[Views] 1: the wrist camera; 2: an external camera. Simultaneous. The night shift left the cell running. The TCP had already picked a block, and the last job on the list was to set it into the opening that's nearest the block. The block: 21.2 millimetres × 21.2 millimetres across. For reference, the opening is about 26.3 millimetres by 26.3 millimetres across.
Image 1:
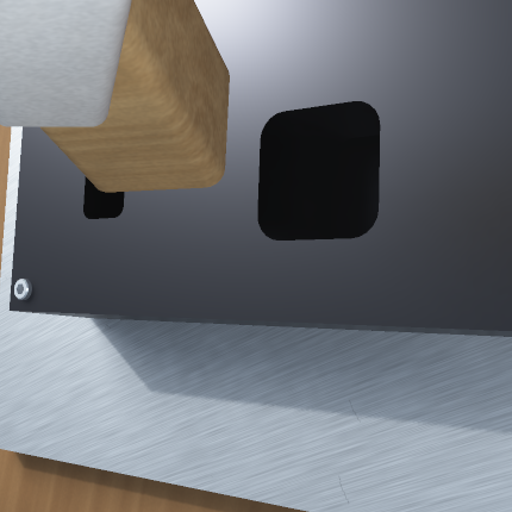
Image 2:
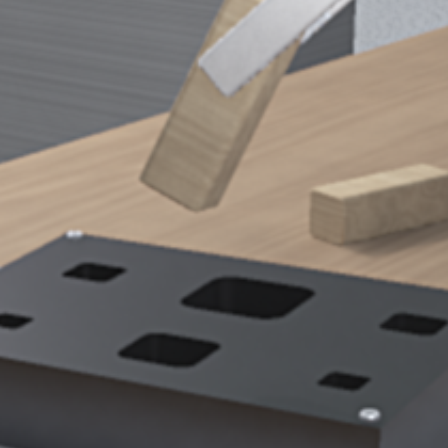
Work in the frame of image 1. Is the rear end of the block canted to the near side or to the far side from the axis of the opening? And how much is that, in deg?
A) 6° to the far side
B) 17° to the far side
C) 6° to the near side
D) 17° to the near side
D
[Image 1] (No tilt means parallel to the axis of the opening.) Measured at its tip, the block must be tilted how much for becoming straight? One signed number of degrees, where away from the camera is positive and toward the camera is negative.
-17°
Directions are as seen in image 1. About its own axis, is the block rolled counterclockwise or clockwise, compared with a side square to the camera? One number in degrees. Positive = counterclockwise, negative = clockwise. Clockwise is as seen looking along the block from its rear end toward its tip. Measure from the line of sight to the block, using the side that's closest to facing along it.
-34
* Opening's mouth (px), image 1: [316, 172]
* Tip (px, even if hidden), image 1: [161, 129]
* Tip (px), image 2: [177, 194]
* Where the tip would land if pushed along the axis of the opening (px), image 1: [329, 180]
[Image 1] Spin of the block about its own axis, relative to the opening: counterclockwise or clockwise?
Counterclockwise
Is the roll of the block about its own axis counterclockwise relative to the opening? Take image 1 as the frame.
Yes
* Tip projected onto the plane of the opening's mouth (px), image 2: [175, 353]
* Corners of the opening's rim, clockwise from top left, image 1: [261, 114], [380, 97], [378, 237], [256, 241]
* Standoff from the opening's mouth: 49.7 mm
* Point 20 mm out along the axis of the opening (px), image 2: [169, 287]
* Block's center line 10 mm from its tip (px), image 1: [142, 100]
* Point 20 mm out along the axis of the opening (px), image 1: [256, 153]
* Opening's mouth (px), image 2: [169, 349]
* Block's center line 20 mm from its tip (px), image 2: [207, 133]
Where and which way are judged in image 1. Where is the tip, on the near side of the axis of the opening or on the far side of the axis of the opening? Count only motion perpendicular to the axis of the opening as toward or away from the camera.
Near side
